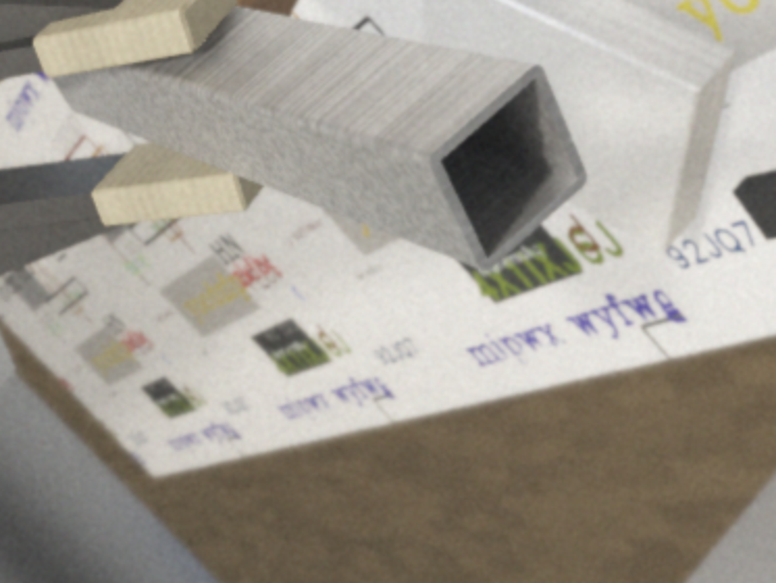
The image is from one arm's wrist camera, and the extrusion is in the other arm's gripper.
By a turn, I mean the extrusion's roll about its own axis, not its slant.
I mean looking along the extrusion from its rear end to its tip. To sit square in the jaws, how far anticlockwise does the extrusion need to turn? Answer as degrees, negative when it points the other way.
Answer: 12.0
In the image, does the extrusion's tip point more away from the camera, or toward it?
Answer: toward
